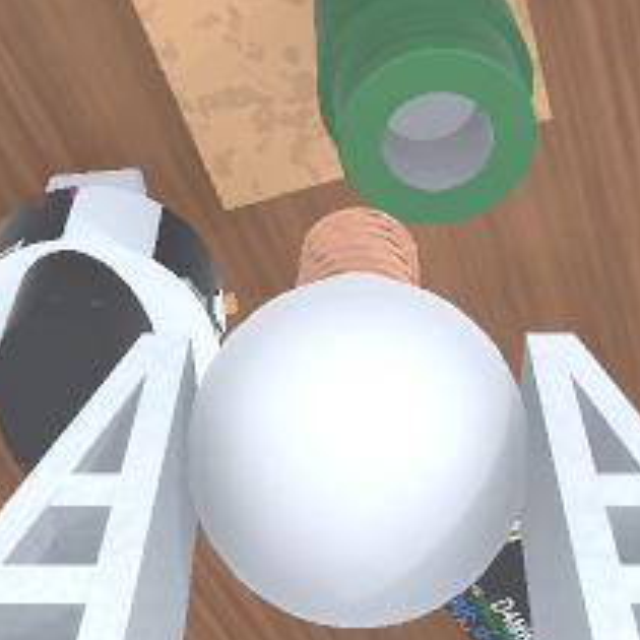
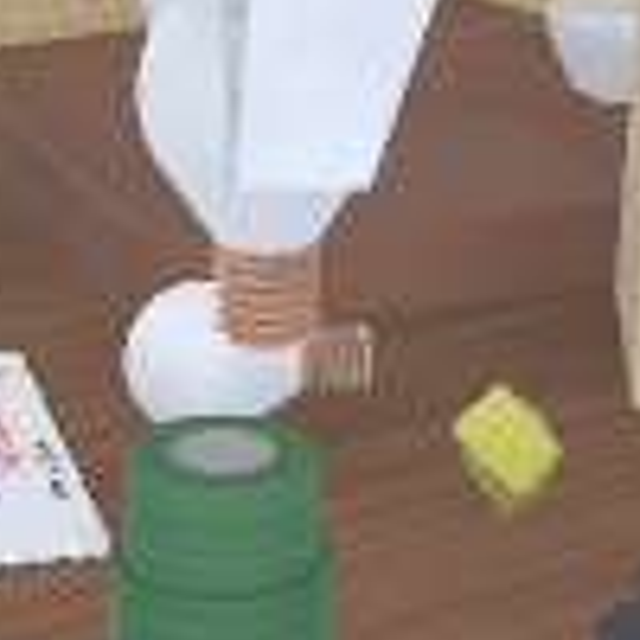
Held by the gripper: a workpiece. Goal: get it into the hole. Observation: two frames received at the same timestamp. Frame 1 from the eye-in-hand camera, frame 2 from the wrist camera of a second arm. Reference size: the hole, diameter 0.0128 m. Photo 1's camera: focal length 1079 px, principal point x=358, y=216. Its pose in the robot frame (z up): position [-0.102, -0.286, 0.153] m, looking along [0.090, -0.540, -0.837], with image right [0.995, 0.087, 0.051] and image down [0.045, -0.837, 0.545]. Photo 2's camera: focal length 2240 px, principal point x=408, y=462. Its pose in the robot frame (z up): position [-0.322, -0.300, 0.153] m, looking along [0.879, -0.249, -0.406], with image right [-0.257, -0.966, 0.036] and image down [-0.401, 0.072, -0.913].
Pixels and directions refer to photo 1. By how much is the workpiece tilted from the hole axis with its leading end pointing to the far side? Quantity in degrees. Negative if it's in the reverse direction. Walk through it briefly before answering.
If it were straight, the workpiece would be seen about 35° from end-on
It's seen about 33° from end-on
Its tail end leans 35 - 33 = 2° to the near side, so its leading end points to the far side
Answer: +2
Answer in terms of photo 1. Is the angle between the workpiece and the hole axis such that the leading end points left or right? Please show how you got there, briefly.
Leading end at x=358, y=255
30 mm back along its center line: x=358, y=468
If it were straight, that would be at x=378, y=477
The difference has a component of 18.2 px left
At about 12.91 px/mm, that's 18.2 / 12.91 = 1.4 mm
Its tail end leans asin(1.4 / 30) = 3° that way, so its leading end points right
Answer: right
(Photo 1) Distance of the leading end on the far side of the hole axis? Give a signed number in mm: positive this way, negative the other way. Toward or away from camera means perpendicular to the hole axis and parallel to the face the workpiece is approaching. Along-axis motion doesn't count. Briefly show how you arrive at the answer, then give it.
Photo 1: leading end at x=358, y=255, hole at x=437, y=142
Photo 2: leading end at x=267, y=331, hole at x=222, y=450
Let g be the gap along the axis, d the offset away from photo 1's camera, and s the offset to the right in photo 1
s ≈ -10.3 mm
In photo 1 it looks 9.2 mm out along the axis: 0.5 g + 0.86 d + 0.07 s = 9.2
In photo 2 it looks 13.3 mm out along the axis: 0.92 g + 0.17 d + 0.37 s = 13.3
Solving: g = 18.4 mm, d = 0.8 mm
Answer: +0.8
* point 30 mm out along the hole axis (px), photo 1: x=474, y=303
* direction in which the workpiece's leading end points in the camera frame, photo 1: [0.00, -0.52, 0.86]
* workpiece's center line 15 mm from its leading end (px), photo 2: x=265, y=204
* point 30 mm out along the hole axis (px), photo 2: x=222, y=207
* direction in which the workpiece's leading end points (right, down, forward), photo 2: [-0.02, 0.89, 0.46]
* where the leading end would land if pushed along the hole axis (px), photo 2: x=265, y=482
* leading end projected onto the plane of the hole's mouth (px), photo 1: x=350, y=162
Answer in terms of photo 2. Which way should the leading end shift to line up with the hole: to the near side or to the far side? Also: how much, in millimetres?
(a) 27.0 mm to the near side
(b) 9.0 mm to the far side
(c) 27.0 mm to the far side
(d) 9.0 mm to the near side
b
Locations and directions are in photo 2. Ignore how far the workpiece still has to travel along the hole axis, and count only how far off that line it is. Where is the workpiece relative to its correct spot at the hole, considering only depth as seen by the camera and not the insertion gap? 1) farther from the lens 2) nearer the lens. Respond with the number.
2
